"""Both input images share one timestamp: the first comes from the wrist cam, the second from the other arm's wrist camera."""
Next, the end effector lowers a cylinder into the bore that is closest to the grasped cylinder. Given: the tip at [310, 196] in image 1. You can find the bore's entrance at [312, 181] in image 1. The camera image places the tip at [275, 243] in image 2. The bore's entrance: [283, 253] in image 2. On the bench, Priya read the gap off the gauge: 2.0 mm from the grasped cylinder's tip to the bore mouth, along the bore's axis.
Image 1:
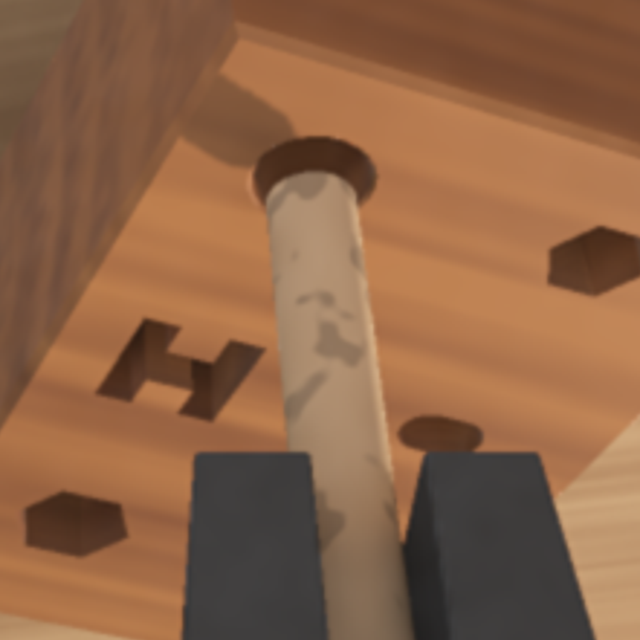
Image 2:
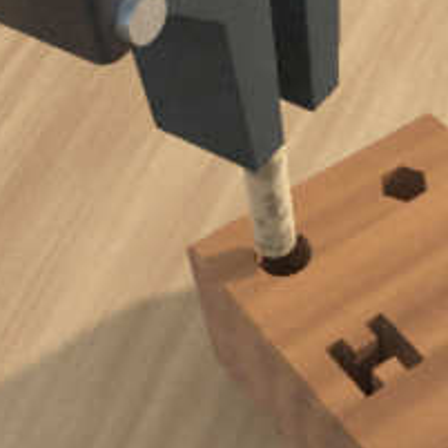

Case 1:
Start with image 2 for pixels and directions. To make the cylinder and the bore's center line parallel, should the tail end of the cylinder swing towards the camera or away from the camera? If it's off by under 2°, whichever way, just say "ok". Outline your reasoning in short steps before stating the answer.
If it were straight, the cylinder would be seen about 40° from end-on
It's seen about 40° from end-on
Its tail end leans 40 - 40 = 0°
So: ok
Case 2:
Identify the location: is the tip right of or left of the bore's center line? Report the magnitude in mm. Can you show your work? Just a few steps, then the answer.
Tip at [275, 243], bore at [283, 253]
Gap along the axis ≈ 2.0 mm
Pushed straight in, it lands at [277, 253]
Its miss has a component of 6.0 px left
Scale that way ≈ 7.32 px/mm
Offset = 6.0 / 7.32 = 0.8 mm
So: 0.8 mm left
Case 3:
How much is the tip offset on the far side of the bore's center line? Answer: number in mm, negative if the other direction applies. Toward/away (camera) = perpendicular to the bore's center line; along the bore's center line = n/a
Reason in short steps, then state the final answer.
Image 2: tip at [275, 243], bore at [283, 253]
Image 1: tip at [310, 196], bore at [312, 181]
Let g be the gap along the axis, d the offset away from image 2's camera, and s the offset to the right in image 2
s ≈ -0.8 mm
In image 2 it looks 1.5 mm out along the axis: 0.63 g + 0.77 d = 1.5
In image 1 it looks 0.9 mm out along the axis: 0.73 g - 0.36 d + 0.58 s = 0.9
Solving: g = 2.0 mm, d = 0.3 mm
So: 0.3
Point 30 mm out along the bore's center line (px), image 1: [360, 605]
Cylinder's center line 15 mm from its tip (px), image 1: [332, 394]
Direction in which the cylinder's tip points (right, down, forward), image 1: [0.00, -0.72, 0.69]
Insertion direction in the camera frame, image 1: [0.00, -0.72, 0.69]
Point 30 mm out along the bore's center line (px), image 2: [260, 90]
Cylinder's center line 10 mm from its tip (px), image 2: [268, 194]
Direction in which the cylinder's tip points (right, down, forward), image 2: [-0.06, 0.58, 0.81]
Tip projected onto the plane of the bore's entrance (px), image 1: [307, 173]
